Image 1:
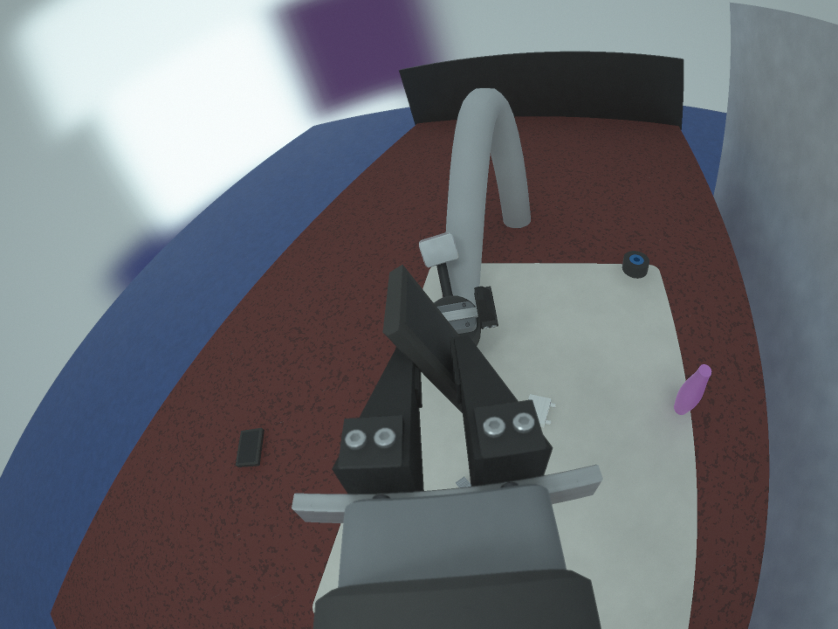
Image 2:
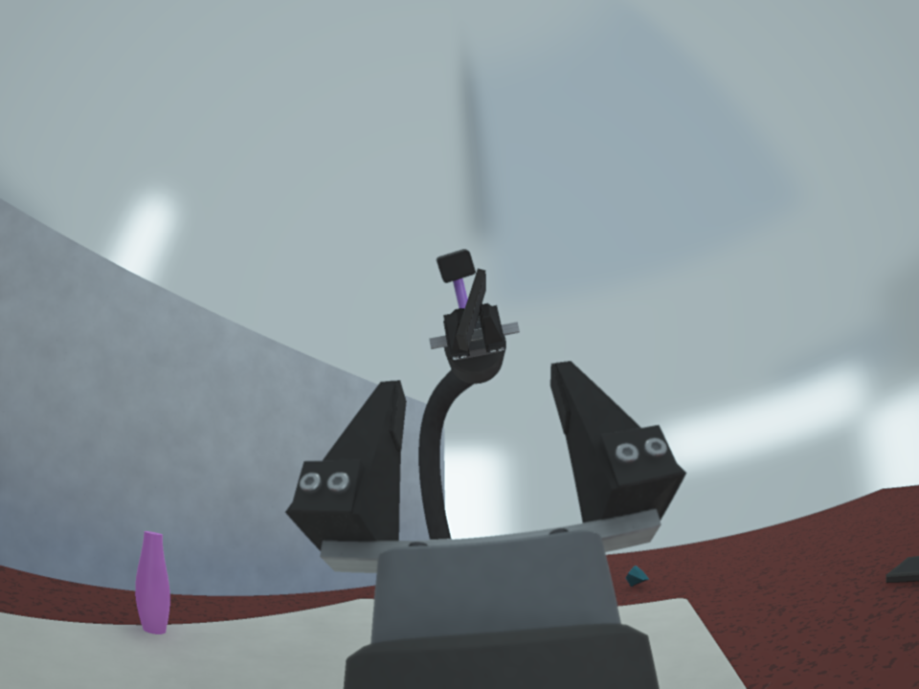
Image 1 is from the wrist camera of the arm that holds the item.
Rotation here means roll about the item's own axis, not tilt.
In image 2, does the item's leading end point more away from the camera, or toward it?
Toward
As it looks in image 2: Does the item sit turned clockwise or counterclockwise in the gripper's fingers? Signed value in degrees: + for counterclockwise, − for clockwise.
-27
